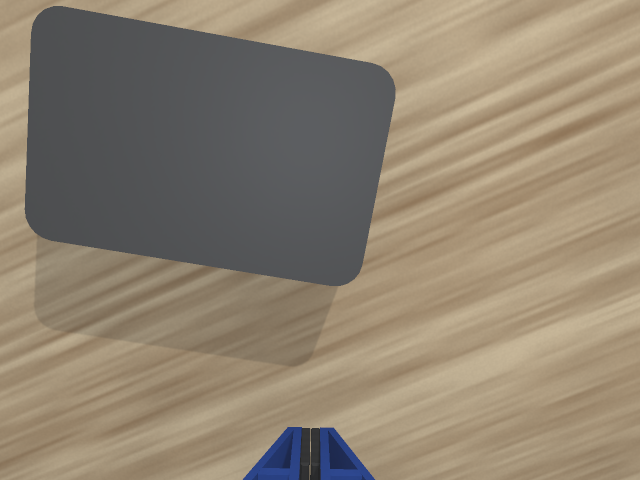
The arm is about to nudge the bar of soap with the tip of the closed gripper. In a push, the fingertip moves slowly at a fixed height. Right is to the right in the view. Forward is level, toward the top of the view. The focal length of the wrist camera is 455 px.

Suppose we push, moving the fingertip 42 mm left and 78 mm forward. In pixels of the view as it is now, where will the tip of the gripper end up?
(134, 171)

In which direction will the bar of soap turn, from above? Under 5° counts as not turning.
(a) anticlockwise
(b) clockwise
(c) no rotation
b

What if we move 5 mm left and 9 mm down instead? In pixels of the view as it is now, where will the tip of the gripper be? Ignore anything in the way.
(295, 431)

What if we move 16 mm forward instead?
(310, 399)

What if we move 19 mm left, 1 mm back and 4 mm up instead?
(241, 465)
